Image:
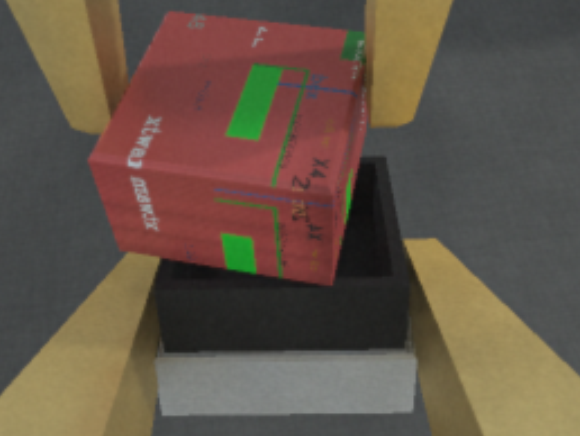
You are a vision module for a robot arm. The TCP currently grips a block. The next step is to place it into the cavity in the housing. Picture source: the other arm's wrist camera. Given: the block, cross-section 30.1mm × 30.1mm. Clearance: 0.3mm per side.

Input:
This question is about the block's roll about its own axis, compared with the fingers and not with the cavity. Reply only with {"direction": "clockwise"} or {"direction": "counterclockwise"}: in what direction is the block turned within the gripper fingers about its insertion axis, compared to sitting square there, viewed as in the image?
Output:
{"direction": "clockwise"}
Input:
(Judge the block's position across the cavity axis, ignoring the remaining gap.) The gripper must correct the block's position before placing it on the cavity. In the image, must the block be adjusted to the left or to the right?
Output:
To the right
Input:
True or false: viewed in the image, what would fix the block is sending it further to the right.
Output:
True
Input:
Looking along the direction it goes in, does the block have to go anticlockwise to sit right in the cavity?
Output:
Yes
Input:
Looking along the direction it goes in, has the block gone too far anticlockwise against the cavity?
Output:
No
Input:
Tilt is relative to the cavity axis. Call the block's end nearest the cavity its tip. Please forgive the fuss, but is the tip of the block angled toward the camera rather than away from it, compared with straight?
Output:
No
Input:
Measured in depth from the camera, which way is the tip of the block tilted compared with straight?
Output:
Away from the camera
